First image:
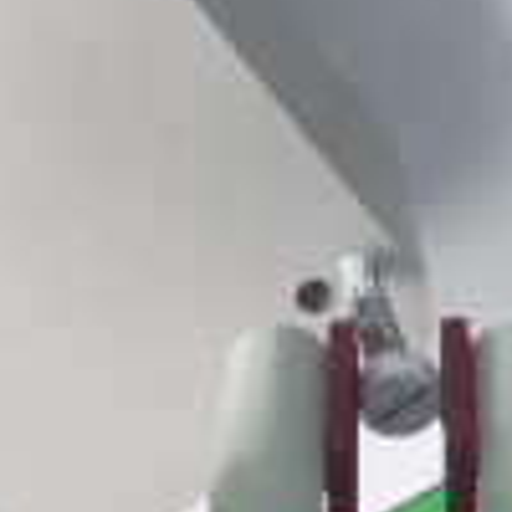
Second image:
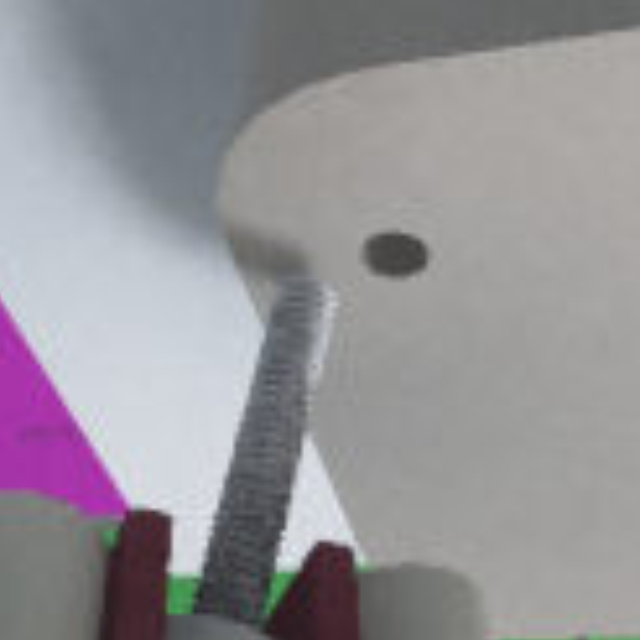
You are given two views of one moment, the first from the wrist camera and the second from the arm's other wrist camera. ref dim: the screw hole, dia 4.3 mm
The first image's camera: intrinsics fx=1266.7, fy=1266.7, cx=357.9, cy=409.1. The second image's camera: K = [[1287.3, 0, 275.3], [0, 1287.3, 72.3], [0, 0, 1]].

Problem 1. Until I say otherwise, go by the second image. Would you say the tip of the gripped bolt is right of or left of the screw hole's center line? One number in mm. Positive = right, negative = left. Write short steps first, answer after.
Tip at (307, 293), screw hole at (394, 255)
Gap along the axis ≈ 1.5 mm
Pushed straight in, it lands at (308, 275)
Its miss has a component of 84.9 px left
Scale that way ≈ 15.82 px/mm
Offset = 84.9 / 15.82 = 5.4 mm
=> -5.4
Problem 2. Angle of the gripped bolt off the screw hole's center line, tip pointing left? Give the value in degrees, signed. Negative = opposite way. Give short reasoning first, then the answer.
Tip at (307, 293)
20 mm back along its center line: (230, 599)
If it were straight, that would be at (279, 597)
The difference has a component of 49.4 px left
At about 19.2 px/mm, that's 49.4 / 19.2 = 2.6 mm
Its tail end leans asin(2.6 / 20) = 7° that way, so its tip points right
=> -7
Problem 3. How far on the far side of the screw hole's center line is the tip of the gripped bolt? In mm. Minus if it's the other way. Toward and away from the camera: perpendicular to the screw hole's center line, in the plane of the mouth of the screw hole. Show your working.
The second image: tip at (307, 293), screw hole at (394, 255)
The first image: tip at (356, 269), screw hole at (315, 297)
Let g be the gap along the axis, d the offset away from the second image's camera, and s the offset to the right in the second image
s ≈ -5.4 mm
In the second image it looks 2.6 mm out along the axis: 0.75 g + 0.66 d + 0.03 s = 2.6
In the first image it looks -2.5 mm out along the axis: 0.56 g - 0.79 d + 0.26 s = -2.5
Solving: g = 1.5 mm, d = 2.5 mm
=> 2.5
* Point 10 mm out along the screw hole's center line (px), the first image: (318, 353)
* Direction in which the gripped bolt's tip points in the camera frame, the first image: [-0.16, -0.55, 0.82]
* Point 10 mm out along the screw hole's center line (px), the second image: (391, 389)
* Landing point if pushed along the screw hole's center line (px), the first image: (355, 262)
